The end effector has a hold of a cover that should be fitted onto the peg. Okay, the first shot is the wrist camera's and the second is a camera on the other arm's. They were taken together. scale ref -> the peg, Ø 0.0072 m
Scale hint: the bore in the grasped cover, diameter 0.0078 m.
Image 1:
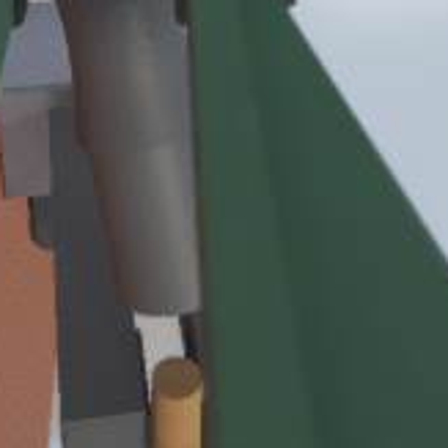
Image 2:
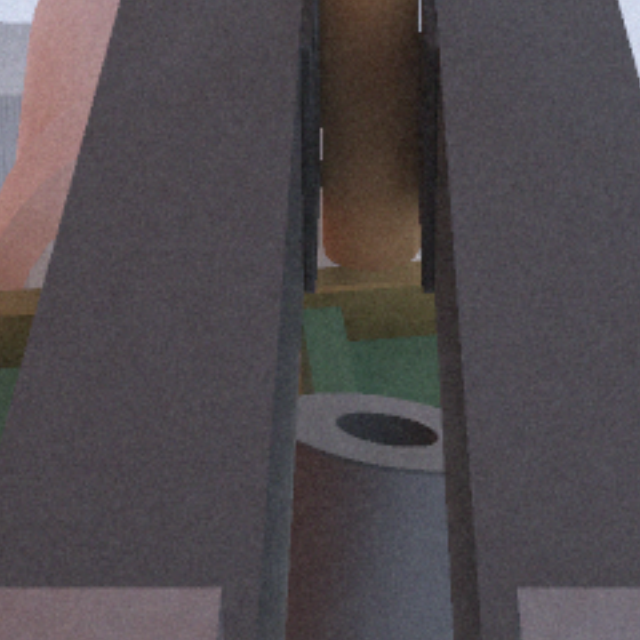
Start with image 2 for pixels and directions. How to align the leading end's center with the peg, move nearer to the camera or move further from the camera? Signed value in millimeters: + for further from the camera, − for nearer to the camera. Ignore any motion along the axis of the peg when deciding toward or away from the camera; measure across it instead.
5

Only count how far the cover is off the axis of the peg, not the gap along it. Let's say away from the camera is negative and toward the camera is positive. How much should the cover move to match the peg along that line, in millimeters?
-5 mm

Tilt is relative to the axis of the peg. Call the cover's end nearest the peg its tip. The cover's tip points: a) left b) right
b

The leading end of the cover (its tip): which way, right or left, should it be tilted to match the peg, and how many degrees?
Left, 9.2°

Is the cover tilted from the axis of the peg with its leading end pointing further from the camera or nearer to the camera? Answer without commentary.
further

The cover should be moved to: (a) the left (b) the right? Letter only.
a

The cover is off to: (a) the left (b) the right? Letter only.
b
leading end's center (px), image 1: (178, 281)
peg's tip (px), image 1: (176, 377)
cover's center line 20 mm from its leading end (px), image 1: (150, 148)
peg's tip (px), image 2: (371, 246)
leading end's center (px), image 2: (387, 429)
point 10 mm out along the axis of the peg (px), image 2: (372, 362)
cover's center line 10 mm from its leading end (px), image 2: (367, 559)
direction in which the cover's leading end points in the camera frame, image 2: [0.15, -0.99, -0.05]
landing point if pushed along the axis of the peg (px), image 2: (385, 280)
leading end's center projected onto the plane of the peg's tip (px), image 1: (178, 347)
